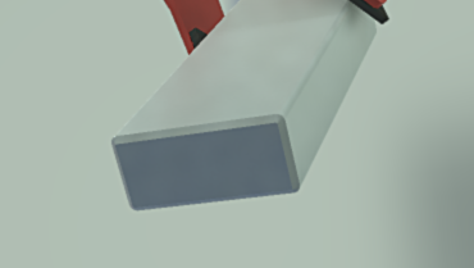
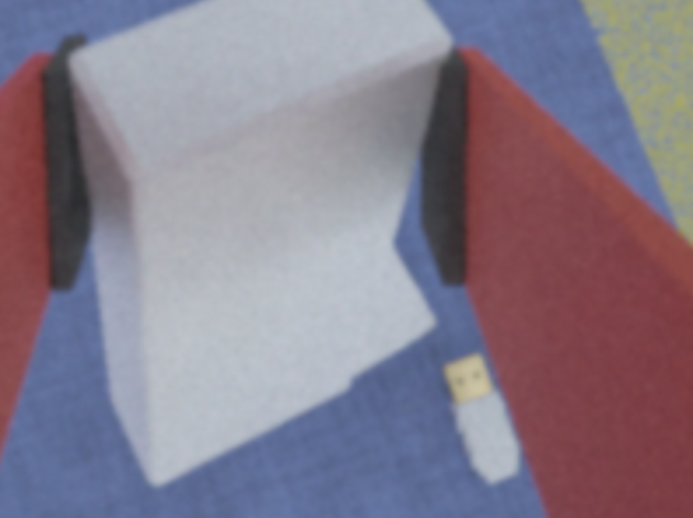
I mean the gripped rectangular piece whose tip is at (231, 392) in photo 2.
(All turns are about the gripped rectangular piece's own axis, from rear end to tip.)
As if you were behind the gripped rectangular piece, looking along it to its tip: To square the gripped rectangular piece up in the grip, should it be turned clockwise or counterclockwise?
clockwise

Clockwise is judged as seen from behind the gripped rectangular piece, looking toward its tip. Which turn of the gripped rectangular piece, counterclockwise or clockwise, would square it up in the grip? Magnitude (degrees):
clockwise, 27 deg

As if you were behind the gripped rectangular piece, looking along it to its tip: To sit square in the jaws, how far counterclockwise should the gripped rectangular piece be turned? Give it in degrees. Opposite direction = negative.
-27
